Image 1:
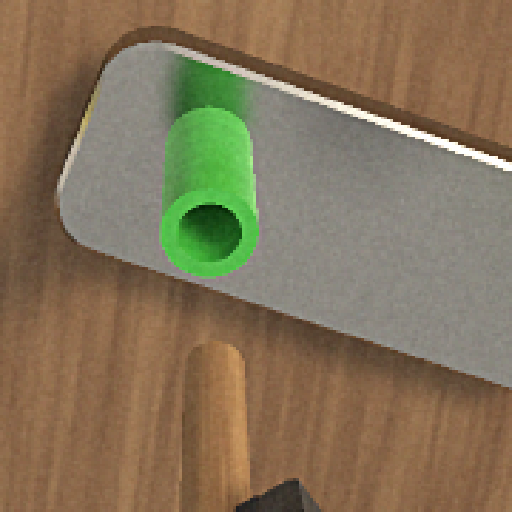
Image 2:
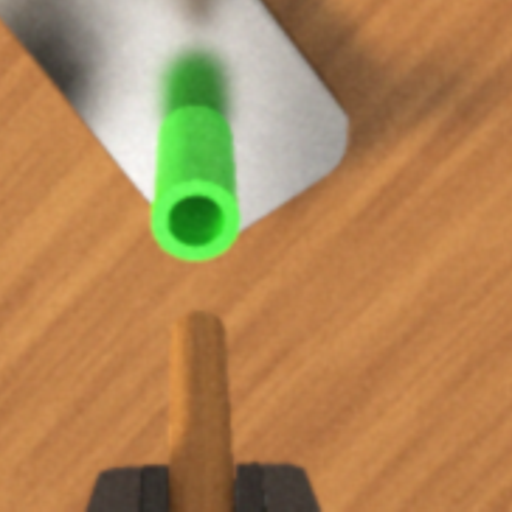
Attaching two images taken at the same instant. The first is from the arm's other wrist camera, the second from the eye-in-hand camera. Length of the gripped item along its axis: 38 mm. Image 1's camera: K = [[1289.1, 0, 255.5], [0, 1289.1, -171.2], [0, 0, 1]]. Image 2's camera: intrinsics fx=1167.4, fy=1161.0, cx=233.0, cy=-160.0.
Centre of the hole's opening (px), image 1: [209, 233]
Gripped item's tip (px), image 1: [214, 368]
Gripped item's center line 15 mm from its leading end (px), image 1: [216, 484]
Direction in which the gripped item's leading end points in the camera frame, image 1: [-0.04, -0.23, 0.97]
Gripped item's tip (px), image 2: [198, 334]
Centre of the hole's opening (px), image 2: [196, 220]
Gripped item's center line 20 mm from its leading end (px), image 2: [201, 481]
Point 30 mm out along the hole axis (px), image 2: [198, 387]
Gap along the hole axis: 23 mm
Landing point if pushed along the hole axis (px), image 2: [196, 215]
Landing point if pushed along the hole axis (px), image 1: [212, 237]
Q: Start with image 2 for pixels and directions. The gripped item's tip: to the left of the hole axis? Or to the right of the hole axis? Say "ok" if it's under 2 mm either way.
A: ok
